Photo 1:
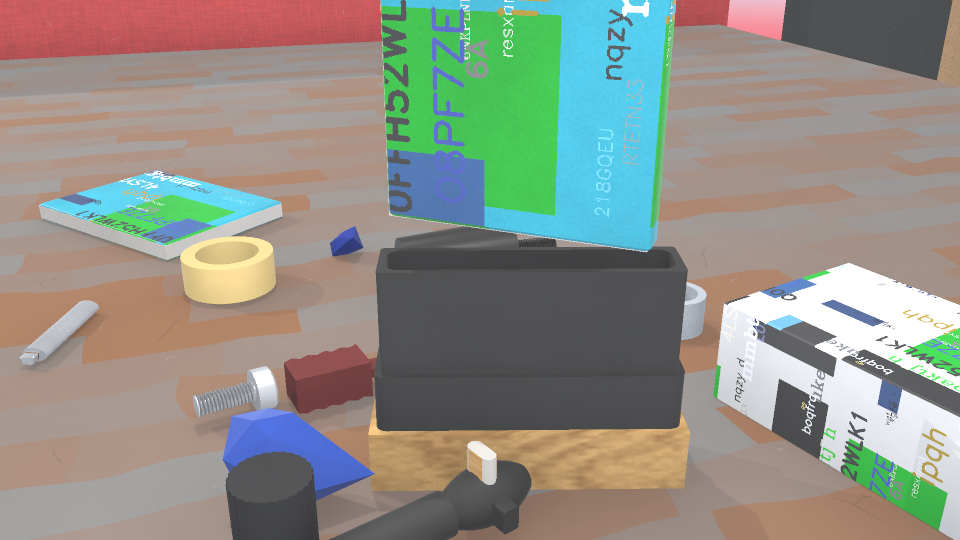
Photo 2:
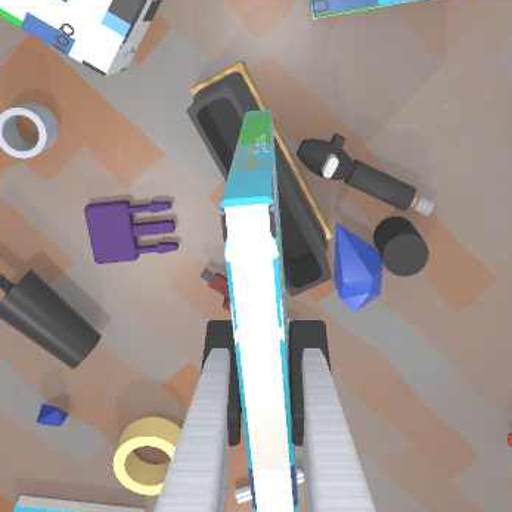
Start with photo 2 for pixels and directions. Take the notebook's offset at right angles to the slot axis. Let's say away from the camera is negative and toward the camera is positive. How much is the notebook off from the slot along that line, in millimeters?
-3.3 mm
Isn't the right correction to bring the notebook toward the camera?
Yes
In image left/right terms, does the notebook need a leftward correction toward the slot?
Yes
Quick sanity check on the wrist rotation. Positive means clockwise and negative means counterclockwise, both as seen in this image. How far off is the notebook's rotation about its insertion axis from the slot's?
23°
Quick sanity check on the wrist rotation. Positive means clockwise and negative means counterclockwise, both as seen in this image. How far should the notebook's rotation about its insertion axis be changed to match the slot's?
-23°
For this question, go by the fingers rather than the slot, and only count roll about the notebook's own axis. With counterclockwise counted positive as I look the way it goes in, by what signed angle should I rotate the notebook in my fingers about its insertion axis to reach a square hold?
-5°
